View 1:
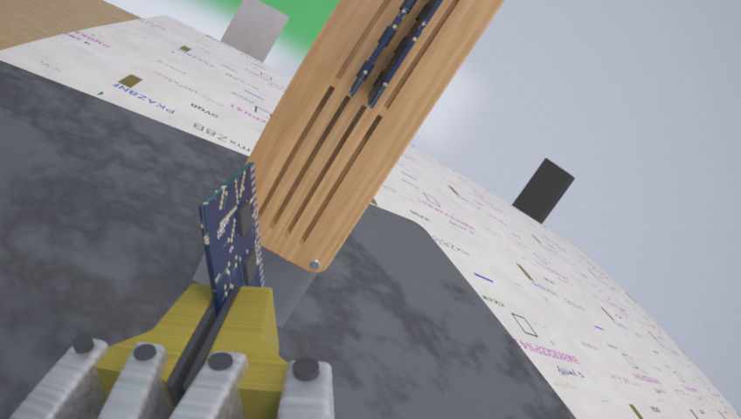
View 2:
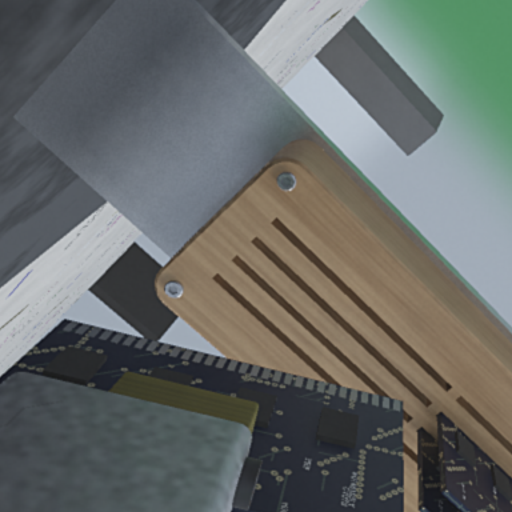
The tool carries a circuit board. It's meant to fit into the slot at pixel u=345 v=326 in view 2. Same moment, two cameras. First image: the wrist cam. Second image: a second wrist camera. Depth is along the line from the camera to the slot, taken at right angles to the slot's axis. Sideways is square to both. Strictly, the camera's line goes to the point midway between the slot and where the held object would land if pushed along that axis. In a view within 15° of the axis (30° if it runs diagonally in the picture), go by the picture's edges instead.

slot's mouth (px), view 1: (307, 165)
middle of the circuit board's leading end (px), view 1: (260, 261)
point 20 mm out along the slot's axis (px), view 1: (298, 180)
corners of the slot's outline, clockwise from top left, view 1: (345, 96), (350, 99), (273, 228), (269, 226)
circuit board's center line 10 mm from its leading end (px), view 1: (251, 277)
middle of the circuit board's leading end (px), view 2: (237, 364)
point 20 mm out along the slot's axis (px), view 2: (337, 365)
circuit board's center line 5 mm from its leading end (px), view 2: (231, 378)
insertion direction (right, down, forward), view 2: [-0.01, -0.35, 0.94]
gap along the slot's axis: 44.3 mm
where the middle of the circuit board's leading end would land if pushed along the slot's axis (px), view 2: (282, 273)
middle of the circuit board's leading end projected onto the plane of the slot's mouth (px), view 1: (285, 209)
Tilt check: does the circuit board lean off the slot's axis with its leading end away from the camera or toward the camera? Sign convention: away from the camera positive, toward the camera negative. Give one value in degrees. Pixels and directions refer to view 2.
1
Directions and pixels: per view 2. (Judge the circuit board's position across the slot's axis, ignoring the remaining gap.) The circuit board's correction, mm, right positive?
18.6 mm
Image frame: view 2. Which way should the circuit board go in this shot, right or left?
It should go right.
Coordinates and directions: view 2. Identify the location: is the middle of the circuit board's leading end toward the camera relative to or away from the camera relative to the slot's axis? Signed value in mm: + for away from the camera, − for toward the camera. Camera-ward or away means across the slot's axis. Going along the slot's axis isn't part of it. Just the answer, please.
-8.0
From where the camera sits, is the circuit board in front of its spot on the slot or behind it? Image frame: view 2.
in front
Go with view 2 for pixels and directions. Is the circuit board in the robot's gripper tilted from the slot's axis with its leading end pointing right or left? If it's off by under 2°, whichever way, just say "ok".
ok
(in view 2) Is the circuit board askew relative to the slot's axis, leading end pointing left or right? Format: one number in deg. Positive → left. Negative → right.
1
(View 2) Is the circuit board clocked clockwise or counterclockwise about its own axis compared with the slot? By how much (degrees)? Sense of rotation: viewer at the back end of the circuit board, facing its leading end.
counterclockwise, 31°
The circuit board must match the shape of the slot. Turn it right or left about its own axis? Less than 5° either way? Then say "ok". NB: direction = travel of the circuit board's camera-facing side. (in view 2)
right
